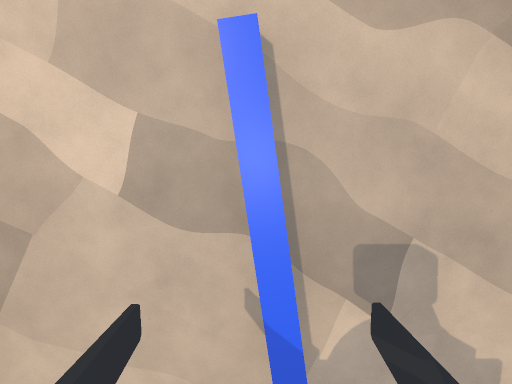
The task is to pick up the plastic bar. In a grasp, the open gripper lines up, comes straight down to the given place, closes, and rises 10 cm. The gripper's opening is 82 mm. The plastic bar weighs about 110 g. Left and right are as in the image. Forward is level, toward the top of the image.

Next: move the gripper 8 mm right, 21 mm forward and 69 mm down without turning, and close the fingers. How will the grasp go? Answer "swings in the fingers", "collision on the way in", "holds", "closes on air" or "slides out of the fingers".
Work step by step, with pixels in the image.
Open fingertips: (196, 217) and (341, 217)
Their height above the table: 27 mm
Way in: clear.
Between the pads: nothing. They close 2 mm short of it.
Answer: closes on air
